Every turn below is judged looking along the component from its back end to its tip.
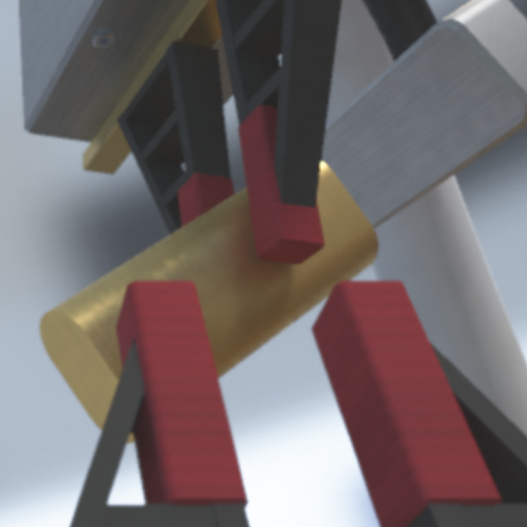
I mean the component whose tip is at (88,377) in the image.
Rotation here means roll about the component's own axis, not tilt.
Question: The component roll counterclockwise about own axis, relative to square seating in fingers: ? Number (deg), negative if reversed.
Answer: 4

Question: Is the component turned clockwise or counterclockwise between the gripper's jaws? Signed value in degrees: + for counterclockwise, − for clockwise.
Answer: 4
